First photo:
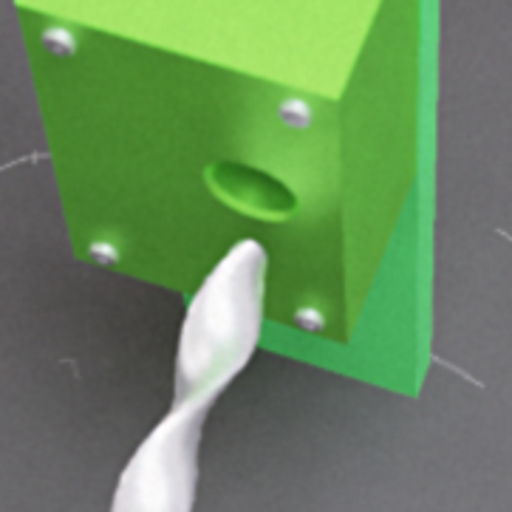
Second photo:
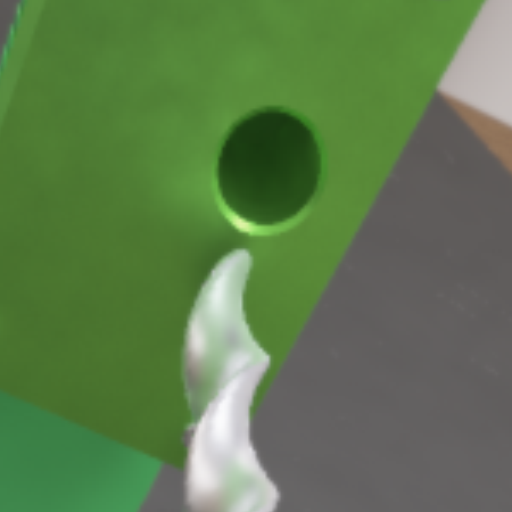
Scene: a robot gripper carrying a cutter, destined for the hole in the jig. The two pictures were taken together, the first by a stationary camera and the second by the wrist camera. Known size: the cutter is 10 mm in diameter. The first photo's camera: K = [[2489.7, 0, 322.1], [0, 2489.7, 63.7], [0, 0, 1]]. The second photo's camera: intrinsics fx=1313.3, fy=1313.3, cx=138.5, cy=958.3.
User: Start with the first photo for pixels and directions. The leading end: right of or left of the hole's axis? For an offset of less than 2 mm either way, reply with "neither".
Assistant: right
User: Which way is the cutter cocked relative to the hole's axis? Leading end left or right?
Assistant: left
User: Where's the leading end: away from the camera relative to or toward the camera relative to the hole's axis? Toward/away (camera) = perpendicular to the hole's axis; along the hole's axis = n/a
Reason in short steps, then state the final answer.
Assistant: The first photo: leading end at [251, 255], hole at [252, 191]
The second photo: leading end at [223, 285], hole at [269, 172]
Let g be the gap along the axis, d the offset away from the first photo's camera, and s the offset to the right in the first photo
s ≈ 3.3 mm
In the first photo it looks 8.0 mm out along the axis: 0.9 g + 0.44 d = 8.0
In the second photo it looks -8.3 mm across the axis (right is positive): -0.84 d + 0.54 s = -8.3
Solving: g = 3.0 mm, d = 12.0 mm
Answer: away
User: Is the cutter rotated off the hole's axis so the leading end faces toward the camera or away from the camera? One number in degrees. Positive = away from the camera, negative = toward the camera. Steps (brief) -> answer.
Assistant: If it were straight, the cutter would be seen about 65° from end-on
It's seen about 70° from end-on
Its tail end leans 70 - 65 = 5° away from the camera, so its leading end points toward the camera
Answer: -5
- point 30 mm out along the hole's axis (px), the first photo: [167, 385]
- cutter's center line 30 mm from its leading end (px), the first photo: [171, 455]
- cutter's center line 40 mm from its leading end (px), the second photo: [230, 484]
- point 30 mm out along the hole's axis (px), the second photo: [294, 281]
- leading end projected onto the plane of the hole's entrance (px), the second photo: [221, 275]
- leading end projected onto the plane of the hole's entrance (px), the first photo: [259, 237]
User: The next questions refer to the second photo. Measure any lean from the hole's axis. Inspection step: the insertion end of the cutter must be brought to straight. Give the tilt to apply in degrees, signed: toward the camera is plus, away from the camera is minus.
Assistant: -4°
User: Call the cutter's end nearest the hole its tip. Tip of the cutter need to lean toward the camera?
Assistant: No
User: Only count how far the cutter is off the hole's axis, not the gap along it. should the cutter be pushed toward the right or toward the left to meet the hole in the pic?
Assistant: toward the right
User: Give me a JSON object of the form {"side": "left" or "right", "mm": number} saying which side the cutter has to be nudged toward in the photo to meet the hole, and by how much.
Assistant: {"side": "right", "mm": 7.7}
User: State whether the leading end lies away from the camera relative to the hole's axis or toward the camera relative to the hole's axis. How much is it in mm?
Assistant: away, 9.9 mm
